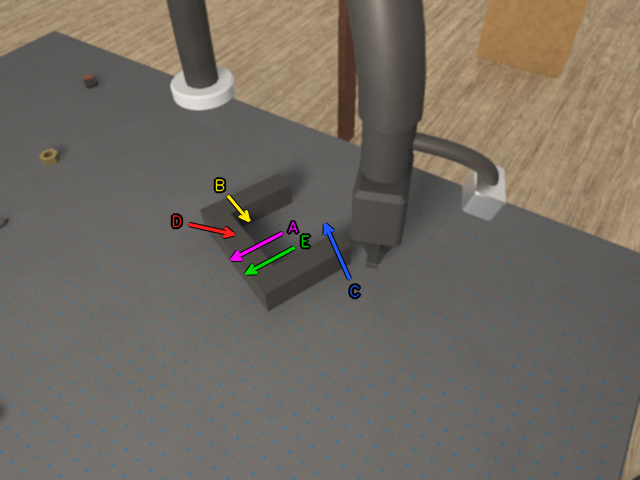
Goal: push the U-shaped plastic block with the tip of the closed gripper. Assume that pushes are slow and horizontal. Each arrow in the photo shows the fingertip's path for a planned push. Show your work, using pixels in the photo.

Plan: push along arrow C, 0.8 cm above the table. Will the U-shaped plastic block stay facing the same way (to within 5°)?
Center of mass: [264, 241]
Path: [349, 278] to [325, 224]
Looking along the push, its line passes 6.8 cm right of the center of mass.
Pushing on the right turns it counterclockwise.
Answer: No
